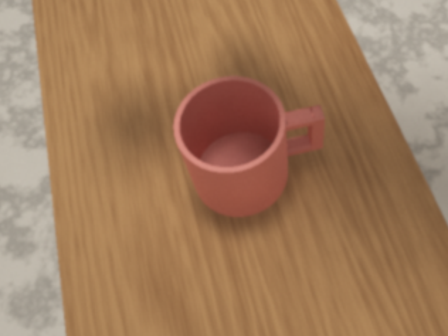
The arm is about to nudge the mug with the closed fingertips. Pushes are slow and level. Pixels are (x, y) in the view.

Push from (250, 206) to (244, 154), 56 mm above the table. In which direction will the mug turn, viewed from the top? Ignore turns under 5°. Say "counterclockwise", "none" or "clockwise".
none
